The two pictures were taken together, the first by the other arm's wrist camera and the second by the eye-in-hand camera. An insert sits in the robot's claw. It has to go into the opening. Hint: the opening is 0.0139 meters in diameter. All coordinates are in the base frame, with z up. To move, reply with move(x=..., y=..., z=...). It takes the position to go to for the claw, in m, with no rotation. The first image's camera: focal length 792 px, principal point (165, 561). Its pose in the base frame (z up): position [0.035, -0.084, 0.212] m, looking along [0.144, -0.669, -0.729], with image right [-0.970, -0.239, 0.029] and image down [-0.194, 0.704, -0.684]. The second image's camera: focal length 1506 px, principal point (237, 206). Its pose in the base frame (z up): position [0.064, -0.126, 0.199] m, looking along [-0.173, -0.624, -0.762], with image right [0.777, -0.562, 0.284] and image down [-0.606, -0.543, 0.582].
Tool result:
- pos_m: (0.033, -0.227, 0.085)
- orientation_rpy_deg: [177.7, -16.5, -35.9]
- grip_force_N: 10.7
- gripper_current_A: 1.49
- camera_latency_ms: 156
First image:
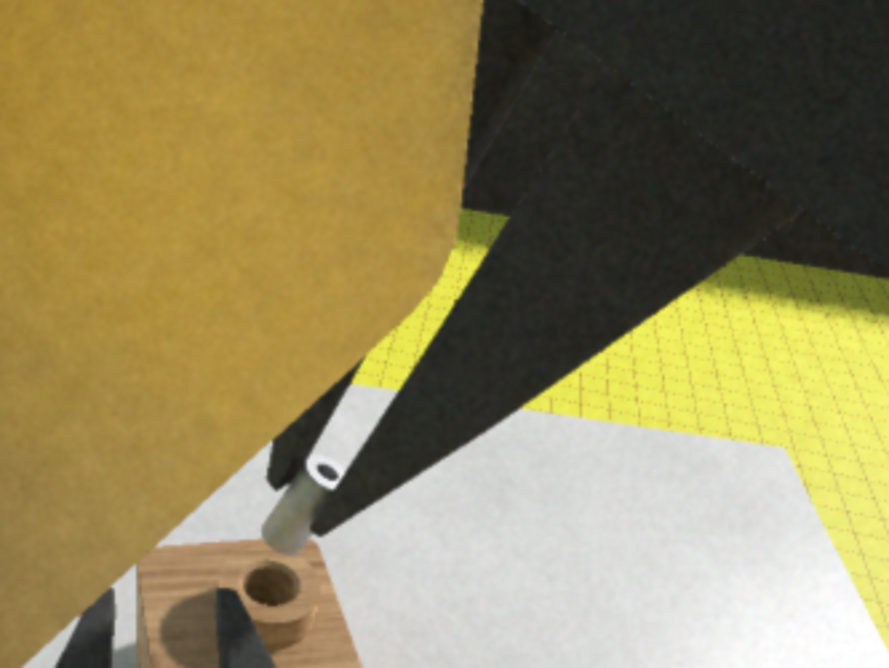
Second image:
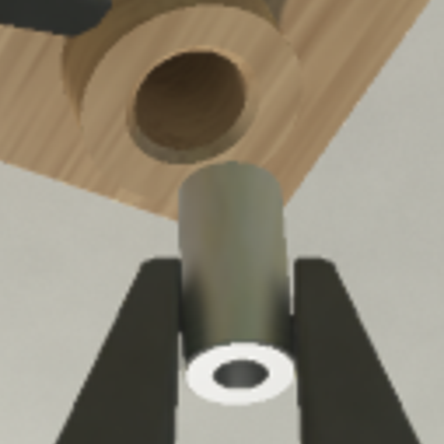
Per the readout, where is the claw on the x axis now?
0.033

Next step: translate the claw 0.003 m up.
move(x=0.033, y=-0.227, z=0.088)

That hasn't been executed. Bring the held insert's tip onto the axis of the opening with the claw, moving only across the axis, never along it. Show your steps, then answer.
Now at (0.033, -0.227, 0.085)
Move by (0.001, 0.000, 0.000)
x: 0.033 + 0.001 = 0.034
y: -0.227 + 0.000 = -0.227
z: 0.085 + 0.000 = 0.085
Answer: move(x=0.034, y=-0.227, z=0.085)
